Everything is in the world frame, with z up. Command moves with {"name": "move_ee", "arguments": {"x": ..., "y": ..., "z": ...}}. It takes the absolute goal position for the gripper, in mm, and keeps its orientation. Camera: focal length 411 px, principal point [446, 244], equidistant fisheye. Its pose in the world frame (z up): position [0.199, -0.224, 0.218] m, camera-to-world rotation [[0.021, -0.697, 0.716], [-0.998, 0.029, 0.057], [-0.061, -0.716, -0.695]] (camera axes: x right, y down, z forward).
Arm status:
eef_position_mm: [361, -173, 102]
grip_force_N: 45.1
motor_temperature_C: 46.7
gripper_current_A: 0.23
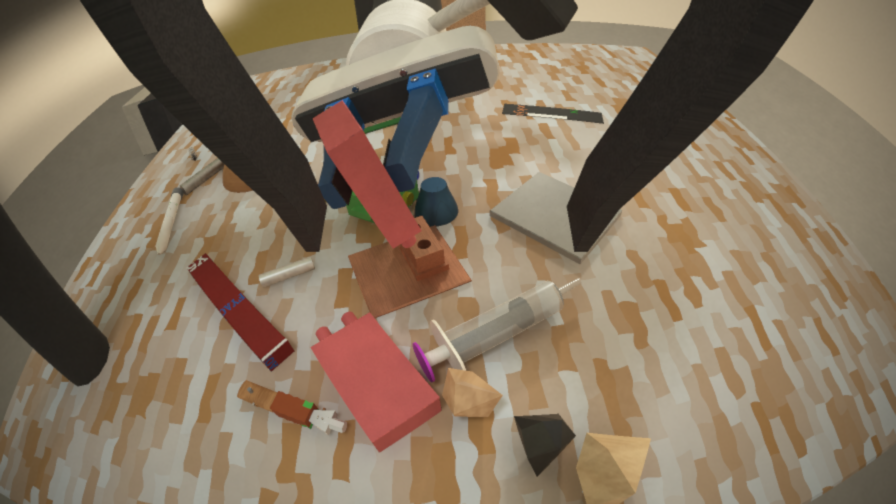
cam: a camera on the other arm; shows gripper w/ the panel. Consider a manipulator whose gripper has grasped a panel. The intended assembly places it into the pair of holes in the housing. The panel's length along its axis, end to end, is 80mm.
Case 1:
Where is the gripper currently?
[361, -173, 102]
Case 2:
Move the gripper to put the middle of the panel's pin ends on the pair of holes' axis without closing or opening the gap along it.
{"name": "move_ee", "arguments": {"x": 385, "y": -177, "z": 102}}
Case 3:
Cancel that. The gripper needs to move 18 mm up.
{"name": "move_ee", "arguments": {"x": 361, "y": -173, "z": 120}}
